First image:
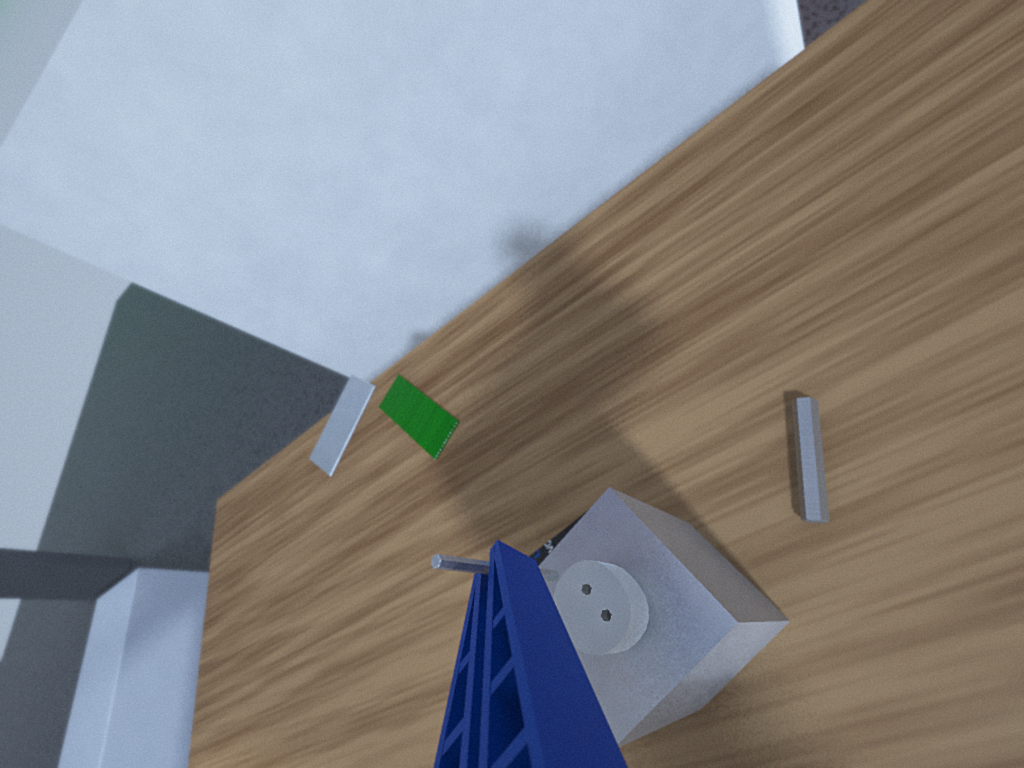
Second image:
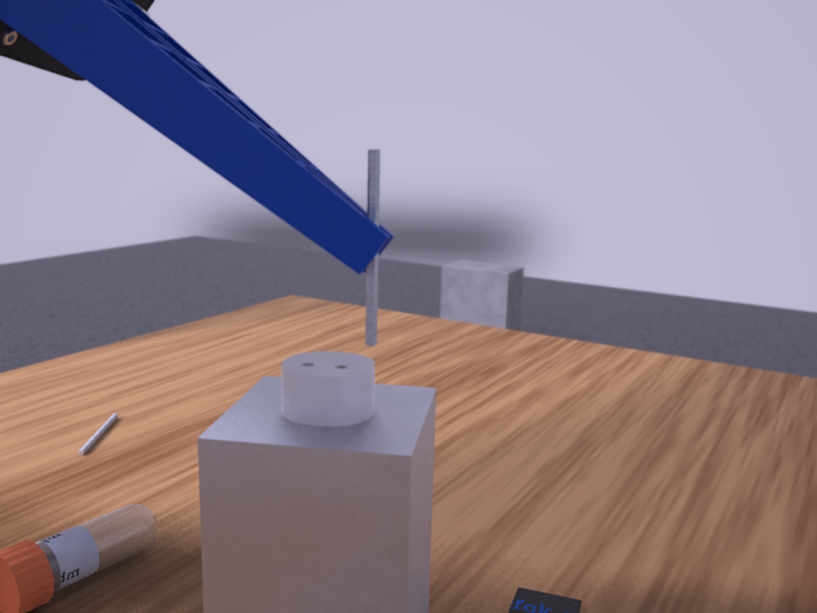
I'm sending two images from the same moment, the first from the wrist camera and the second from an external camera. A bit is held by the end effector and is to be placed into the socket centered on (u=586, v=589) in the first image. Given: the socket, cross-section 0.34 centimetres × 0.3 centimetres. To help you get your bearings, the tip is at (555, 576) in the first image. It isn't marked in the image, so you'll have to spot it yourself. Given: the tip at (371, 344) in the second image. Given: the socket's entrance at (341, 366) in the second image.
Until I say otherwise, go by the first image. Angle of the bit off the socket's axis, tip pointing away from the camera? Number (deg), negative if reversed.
0.0
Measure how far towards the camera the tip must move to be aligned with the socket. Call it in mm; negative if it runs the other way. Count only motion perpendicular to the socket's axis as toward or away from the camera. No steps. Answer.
7.5
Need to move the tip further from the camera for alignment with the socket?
no
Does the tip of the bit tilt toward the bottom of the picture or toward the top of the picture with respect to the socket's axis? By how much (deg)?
0.0 deg
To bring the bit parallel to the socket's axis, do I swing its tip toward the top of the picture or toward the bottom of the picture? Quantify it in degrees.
0.0 deg
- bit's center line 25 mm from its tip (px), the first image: (505, 569)
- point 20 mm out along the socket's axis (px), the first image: (550, 586)
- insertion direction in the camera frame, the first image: [0.58, 0.35, 0.73]
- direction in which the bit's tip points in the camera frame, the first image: [0.58, 0.35, 0.73]
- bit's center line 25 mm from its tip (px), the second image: (372, 251)
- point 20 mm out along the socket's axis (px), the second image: (341, 292)
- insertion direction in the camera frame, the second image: [-0.03, 0.97, 0.22]
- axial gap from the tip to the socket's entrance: 5.6 mm
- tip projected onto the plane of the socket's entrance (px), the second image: (370, 365)
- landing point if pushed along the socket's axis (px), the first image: (564, 577)
